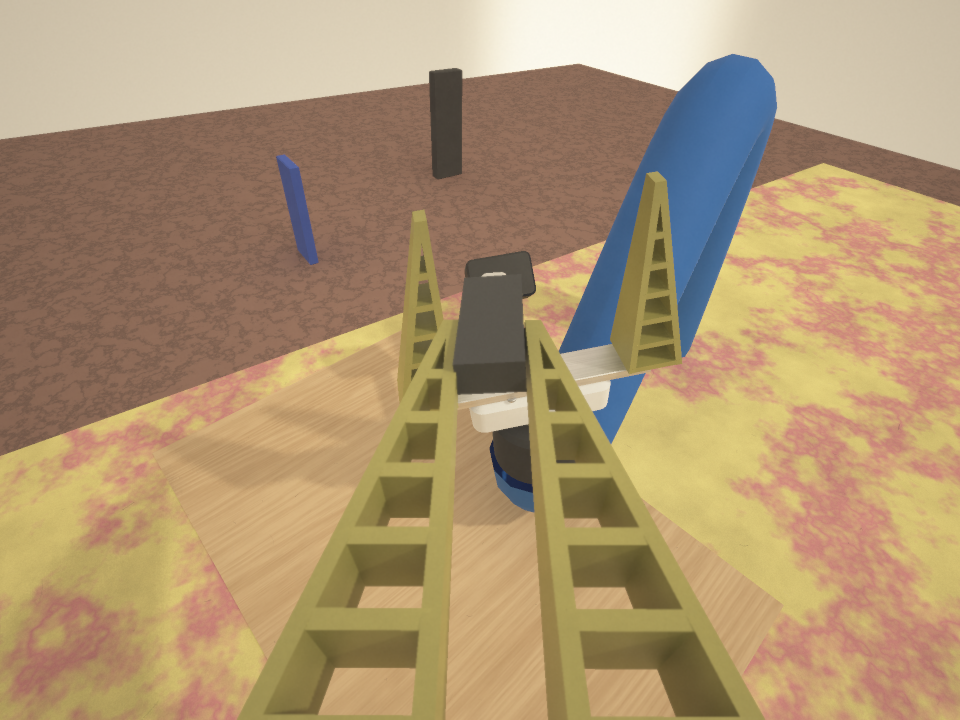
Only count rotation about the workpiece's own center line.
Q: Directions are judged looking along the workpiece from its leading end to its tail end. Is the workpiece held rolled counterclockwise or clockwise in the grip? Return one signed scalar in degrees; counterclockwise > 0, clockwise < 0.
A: -6
